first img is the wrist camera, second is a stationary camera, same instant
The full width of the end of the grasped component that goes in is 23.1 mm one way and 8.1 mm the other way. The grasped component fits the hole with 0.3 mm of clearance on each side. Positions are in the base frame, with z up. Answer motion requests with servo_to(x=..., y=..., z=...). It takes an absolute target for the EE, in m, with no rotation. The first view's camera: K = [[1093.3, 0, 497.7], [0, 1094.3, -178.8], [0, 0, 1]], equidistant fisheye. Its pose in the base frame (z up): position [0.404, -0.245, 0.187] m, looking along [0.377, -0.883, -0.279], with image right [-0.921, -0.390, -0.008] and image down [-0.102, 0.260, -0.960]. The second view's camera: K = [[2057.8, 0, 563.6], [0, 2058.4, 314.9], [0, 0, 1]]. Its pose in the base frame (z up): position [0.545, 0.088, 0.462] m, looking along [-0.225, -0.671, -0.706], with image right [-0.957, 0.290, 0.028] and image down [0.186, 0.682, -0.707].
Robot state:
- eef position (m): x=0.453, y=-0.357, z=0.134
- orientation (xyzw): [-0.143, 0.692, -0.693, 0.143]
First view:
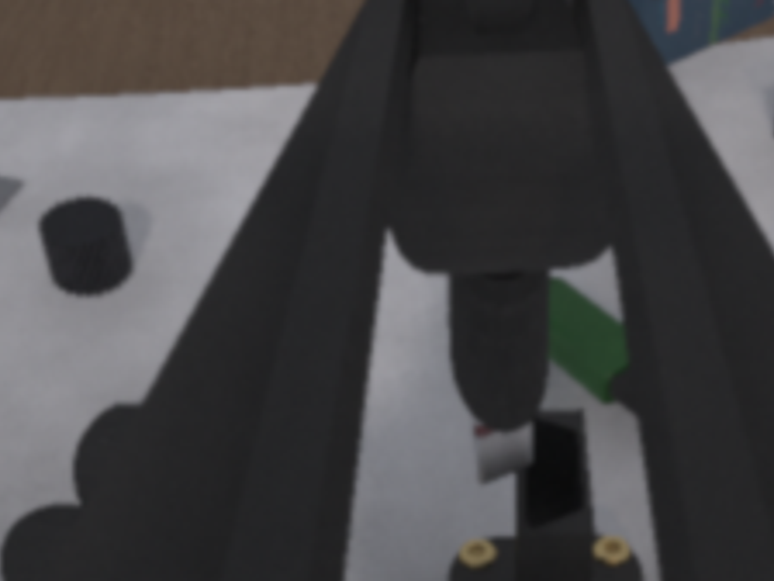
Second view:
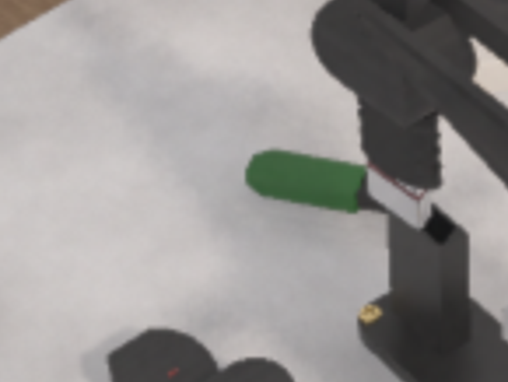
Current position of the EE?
x=0.453, y=-0.357, z=0.134
